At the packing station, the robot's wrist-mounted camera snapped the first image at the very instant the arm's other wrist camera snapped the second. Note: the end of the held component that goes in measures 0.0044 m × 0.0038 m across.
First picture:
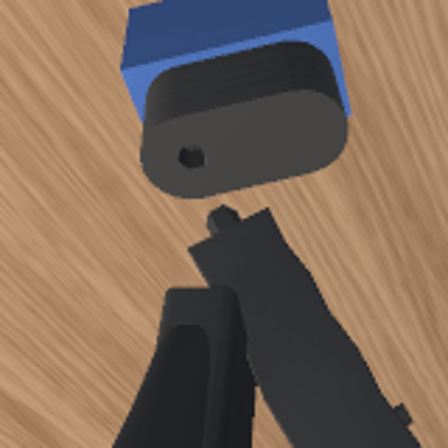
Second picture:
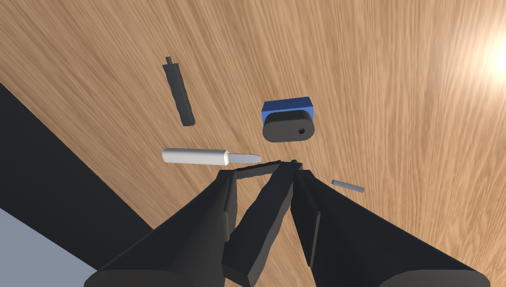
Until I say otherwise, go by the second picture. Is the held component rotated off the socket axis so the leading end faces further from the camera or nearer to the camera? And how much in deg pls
10 degrees further
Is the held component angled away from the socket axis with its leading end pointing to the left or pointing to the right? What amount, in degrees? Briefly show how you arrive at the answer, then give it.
Leading end at [294, 162]
50 mm back along its center line: [250, 242]
If it were straight, that would be at [304, 270]
The difference has a component of 49.2 px to the left
At about 3.45 px/mm, that's 49.2 / 3.45 = 14.3 mm
Its tail end leans asin(14.3 / 50) = 17° that way, so its leading end points to the right
Answer: 17 degrees right
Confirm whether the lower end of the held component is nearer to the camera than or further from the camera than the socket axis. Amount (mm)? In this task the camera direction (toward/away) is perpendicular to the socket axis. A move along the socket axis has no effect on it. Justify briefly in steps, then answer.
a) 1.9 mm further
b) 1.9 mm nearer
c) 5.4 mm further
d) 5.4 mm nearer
The second picture: leading end at [294, 162], socket at [301, 130]
The first picture: leading end at [220, 217], socket at [192, 157]
Let g be the gap along the axis, d the offset away from the second picture's camera, and s the offset to the right in the second picture
s ≈ -6.2 mm
In the second picture it looks 15.9 mm out along the axis: 0.45 g + 0.89 d + 0.05 s = 15.9
In the first picture it looks 7.5 mm out along the axis: 0.54 g - 0.77 d + 0.33 s = 7.5
Solving: g = 25.4 mm, d = 5.4 mm
Answer: c
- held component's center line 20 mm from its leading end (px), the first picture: [282, 325]
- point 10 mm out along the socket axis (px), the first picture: [192, 194]
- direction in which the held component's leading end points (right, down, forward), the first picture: [-0.45, -0.66, 0.60]
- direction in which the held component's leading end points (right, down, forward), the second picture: [0.47, -0.38, 0.80]
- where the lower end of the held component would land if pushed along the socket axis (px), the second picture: [292, 139]
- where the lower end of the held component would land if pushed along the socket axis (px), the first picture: [217, 116]
